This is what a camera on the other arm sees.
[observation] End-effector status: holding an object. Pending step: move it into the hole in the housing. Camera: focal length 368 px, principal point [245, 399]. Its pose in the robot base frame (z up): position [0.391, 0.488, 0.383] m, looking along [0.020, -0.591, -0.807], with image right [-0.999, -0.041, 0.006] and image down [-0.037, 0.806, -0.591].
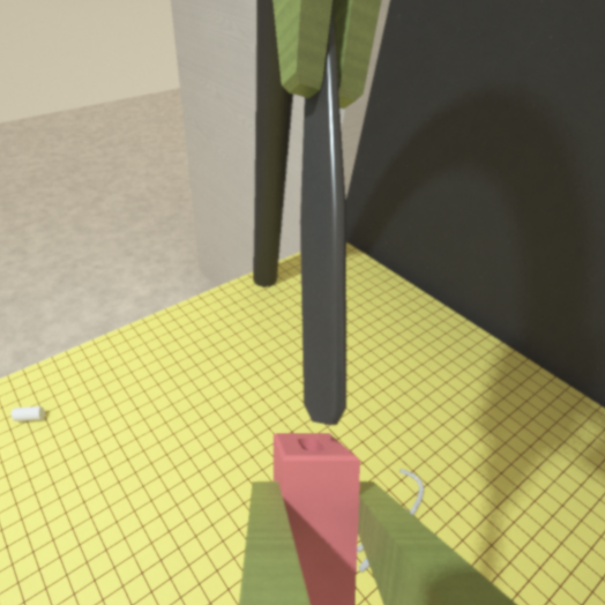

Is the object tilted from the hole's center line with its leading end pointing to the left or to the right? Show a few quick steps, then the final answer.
Leading end at [324, 423]
50 mm back along its center line: [321, 192]
If it were straight, that would be at [329, 193]
The difference has a component of 8.2 px to the left
At about 4.79 px/mm, that's 8.2 / 4.79 = 1.7 mm
Its rear end leans asin(1.7 / 50) = 2° that way, so its leading end points to the right
Final answer: right
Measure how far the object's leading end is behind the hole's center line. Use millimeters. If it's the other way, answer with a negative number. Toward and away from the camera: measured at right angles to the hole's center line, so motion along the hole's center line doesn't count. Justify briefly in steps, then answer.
Leading end at [324, 423], hole at [310, 444]
Gap along the axis ≈ 6.1 mm
Pushed straight in, it lands at [323, 448]
Its miss has a component of 4.1 px toward the viewer
Scale that way ≈ 0.97 px/mm
Offset = 4.1 / 0.97 = 4.2 mm
Final answer: -4.2
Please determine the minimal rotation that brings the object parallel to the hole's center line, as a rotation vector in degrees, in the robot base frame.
[1, -1, -2]
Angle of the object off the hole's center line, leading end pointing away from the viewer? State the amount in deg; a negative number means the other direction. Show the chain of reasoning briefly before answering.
If it were straight, the object would be seen about 80° from end-on
It's seen about 79° from end-on
Its rear end leans 80 - 79 = 1° toward the viewer, so its leading end points away from the viewer
Final answer: 1
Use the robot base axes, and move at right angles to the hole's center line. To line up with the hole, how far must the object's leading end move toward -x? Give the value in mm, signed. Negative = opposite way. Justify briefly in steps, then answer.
Move to the right ≈ -3.1 mm, along [-0.98, 0.09, 0.15]
Move away from the viewer ≈ 4.3 mm, along [-0.17, -0.67, -0.72]
x: -3.1 × -0.98 + 4.3 × -0.17 = 2.3 mm
Final answer: -2.3
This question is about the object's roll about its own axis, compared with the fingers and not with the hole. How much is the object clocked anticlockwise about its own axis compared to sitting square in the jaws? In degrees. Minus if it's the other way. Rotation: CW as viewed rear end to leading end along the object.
7
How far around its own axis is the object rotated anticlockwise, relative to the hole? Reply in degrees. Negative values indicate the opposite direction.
34
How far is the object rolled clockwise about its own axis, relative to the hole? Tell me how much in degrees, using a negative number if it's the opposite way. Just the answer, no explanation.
-34
